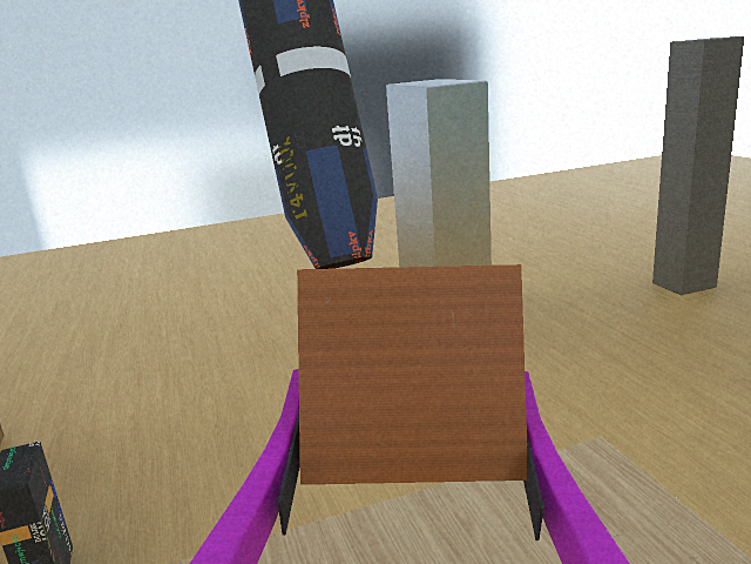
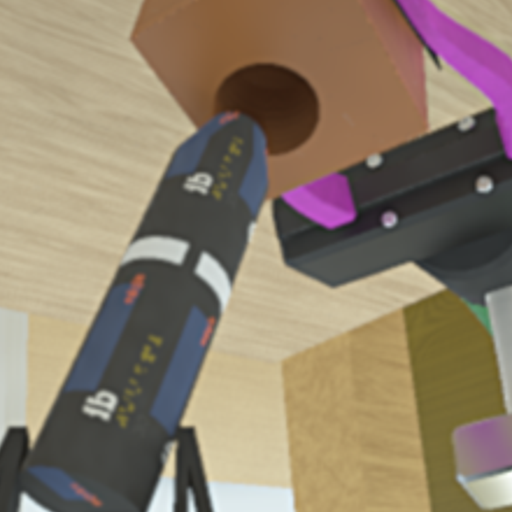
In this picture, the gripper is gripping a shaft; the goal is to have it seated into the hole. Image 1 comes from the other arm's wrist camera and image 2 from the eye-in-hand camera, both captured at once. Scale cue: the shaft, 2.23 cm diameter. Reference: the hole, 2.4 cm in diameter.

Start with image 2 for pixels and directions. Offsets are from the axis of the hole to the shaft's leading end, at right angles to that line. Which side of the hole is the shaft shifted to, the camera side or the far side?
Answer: The far side, 5.8 mm.
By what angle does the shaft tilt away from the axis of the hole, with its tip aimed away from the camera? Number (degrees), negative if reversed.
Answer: -7
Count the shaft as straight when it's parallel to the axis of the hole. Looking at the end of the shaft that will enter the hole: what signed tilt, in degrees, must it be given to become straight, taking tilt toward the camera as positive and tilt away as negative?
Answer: -7°
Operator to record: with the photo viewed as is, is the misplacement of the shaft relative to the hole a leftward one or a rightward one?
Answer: Leftward
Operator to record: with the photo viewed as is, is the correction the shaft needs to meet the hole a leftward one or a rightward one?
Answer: Rightward
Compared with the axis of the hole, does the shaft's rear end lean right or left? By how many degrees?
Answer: Left, 9 deg
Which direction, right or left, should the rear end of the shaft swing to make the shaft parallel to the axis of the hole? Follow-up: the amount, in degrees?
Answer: Right, 9 deg
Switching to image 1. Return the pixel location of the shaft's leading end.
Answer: (344, 263)
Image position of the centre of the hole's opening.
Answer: (379, 275)
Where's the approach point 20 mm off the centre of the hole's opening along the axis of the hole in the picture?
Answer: (377, 191)
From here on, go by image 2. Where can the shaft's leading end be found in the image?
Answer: (235, 136)
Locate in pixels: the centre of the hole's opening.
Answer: (266, 111)
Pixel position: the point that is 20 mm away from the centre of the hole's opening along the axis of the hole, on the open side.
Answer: (257, 166)
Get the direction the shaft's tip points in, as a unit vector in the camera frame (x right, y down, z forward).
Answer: [0.29, -0.79, 0.55]
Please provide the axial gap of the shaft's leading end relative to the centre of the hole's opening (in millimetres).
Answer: 2.8 mm
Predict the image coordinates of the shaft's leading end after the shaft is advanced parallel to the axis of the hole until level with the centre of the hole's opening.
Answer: (237, 129)
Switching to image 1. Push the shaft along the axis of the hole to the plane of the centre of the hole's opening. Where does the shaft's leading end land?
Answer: (344, 275)
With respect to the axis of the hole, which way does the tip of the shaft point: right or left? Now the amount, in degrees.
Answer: Right, 11 deg
